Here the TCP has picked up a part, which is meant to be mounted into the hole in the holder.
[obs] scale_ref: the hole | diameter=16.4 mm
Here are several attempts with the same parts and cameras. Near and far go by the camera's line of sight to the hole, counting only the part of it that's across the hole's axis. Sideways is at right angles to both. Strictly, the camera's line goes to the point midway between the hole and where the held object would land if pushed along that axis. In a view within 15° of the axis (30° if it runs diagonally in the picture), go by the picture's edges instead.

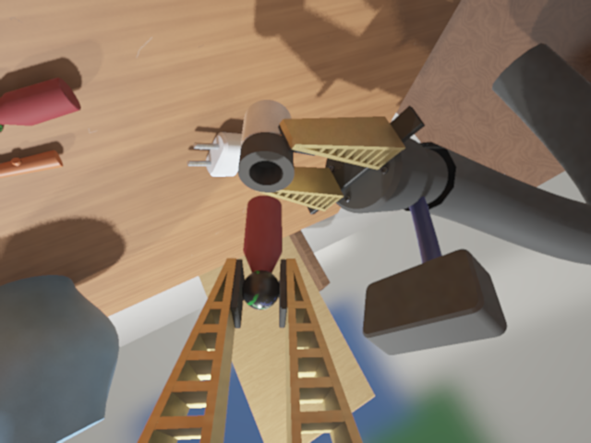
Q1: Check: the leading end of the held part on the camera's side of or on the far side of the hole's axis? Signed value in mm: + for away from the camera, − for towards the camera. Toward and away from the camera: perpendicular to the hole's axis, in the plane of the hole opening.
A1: 0.0
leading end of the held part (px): (264, 205)
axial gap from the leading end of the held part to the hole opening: 19.9 mm

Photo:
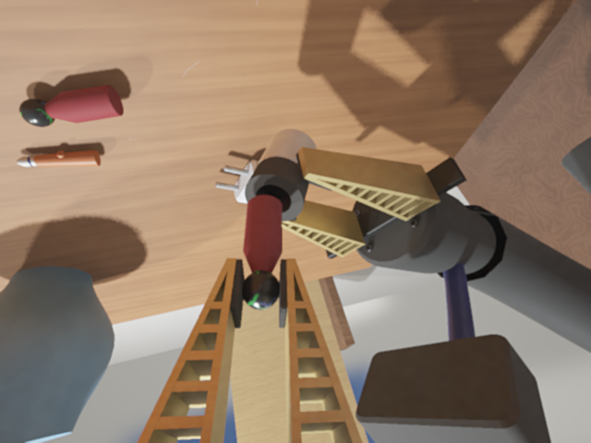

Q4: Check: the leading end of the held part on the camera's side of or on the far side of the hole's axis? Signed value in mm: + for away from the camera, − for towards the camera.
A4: 1.4
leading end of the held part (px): (264, 205)
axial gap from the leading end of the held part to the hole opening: 4.3 mm

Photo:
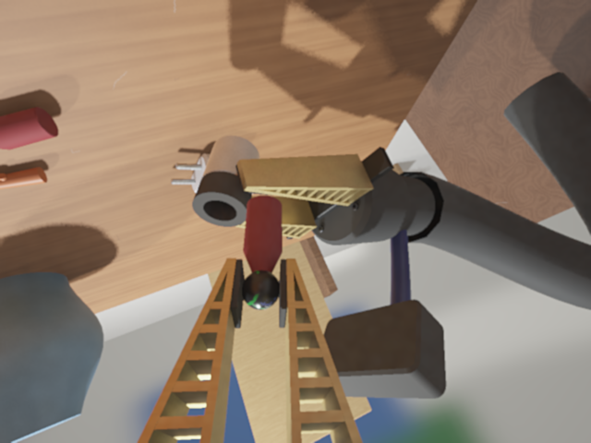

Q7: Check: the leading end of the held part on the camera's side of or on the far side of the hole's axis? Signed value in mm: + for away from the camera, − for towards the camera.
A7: -19.6
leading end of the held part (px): (264, 205)
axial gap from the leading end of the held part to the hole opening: 6.0 mm

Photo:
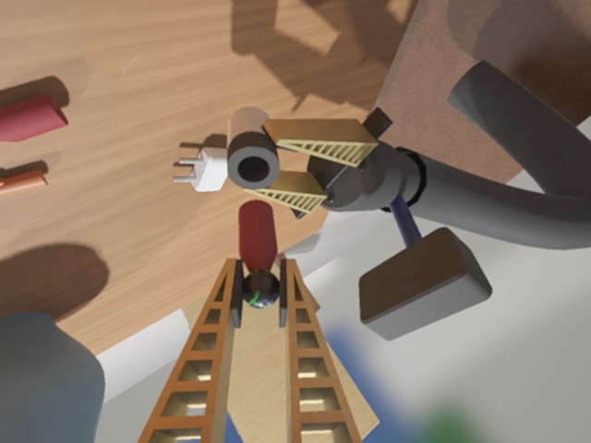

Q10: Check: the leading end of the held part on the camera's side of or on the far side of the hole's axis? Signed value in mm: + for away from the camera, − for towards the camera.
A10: 1.8
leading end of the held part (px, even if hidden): (255, 211)
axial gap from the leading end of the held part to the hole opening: 27.9 mm

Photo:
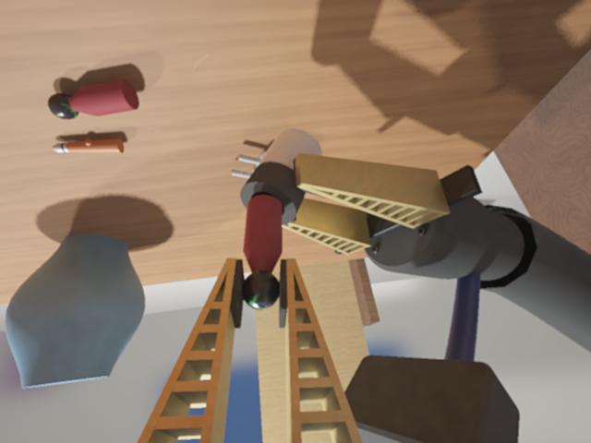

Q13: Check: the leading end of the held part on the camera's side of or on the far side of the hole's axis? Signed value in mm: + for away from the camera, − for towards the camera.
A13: -2.3
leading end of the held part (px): (264, 205)
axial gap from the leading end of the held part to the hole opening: 2.8 mm

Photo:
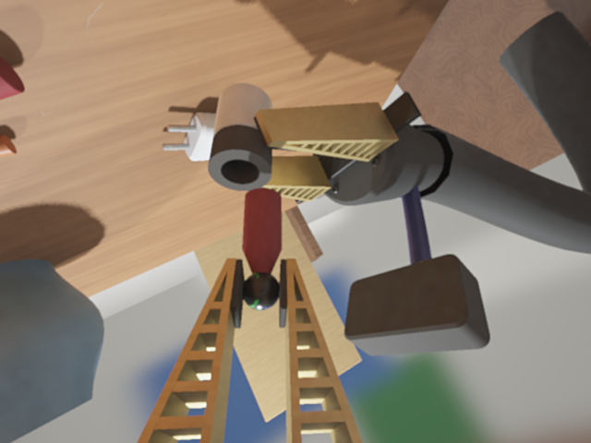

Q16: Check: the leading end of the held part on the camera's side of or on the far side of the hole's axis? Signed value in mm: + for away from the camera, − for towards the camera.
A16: 0.2
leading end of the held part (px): (263, 196)
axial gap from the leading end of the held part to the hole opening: 11.4 mm

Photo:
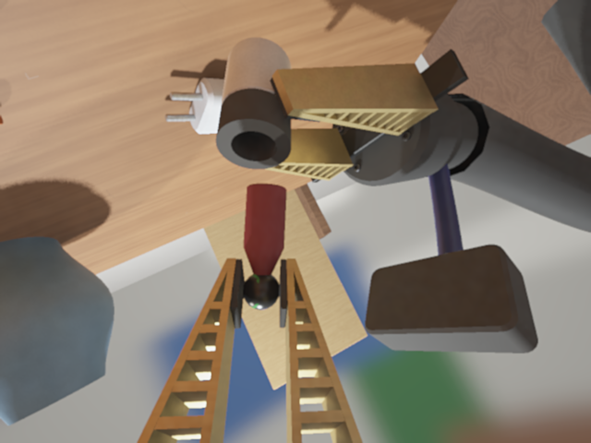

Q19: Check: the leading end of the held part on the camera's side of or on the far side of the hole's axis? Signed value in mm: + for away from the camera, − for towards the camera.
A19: 9.5
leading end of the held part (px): (267, 187)
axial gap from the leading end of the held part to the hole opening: 10.6 mm

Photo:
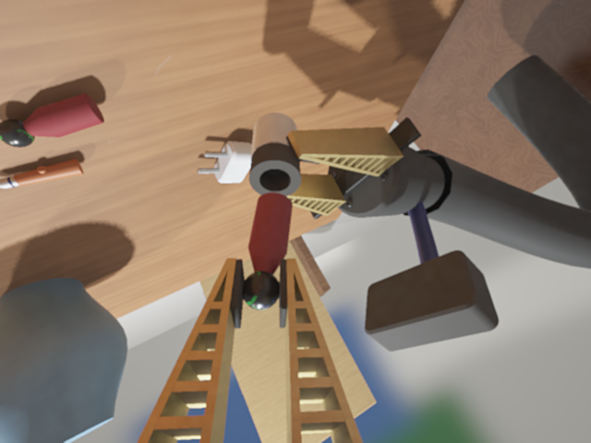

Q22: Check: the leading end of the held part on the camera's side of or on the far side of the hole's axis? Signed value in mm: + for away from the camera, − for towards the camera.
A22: -11.9
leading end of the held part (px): (275, 202)
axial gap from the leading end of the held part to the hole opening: 25.6 mm
